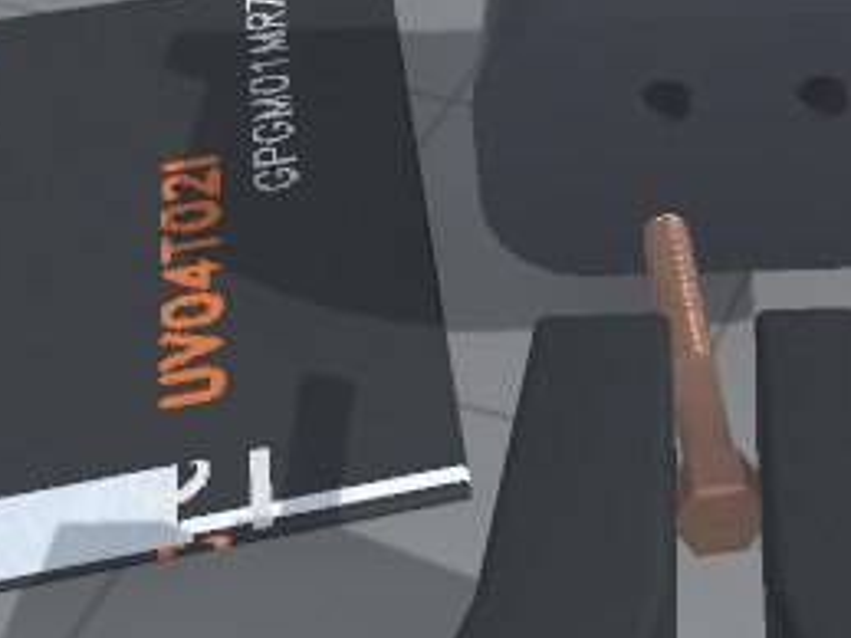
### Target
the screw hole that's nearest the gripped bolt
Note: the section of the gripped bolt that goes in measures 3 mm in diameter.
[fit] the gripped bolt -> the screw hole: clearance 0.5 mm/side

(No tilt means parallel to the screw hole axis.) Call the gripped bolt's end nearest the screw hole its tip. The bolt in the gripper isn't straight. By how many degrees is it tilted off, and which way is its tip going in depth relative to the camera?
5°, tip away from the camera

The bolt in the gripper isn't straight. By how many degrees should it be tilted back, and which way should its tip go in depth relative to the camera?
5°, tip toward the camera

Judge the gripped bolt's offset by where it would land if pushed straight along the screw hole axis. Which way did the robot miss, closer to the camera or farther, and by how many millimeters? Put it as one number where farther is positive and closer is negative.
-0.7 mm

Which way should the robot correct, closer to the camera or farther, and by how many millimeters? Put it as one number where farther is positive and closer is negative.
+0.7 mm

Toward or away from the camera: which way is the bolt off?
Toward the camera

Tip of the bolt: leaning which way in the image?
Left

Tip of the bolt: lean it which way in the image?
Right
